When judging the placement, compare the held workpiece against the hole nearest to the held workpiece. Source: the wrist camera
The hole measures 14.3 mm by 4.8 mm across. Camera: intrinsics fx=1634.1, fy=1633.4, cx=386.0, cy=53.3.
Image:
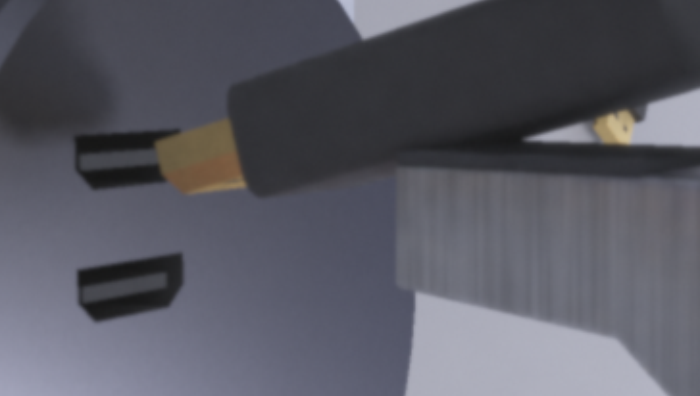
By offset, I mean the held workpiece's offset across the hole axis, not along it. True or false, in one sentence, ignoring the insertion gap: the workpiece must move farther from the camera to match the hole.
True, it must move farther from the camera.
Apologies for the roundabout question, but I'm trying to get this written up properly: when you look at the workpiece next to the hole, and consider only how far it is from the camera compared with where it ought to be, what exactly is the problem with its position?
It's too close to the camera
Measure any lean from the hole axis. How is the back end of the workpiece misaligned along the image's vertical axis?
Tilted up
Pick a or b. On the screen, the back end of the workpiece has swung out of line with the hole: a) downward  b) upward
b
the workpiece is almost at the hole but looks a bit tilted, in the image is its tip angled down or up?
its tip is angled down.
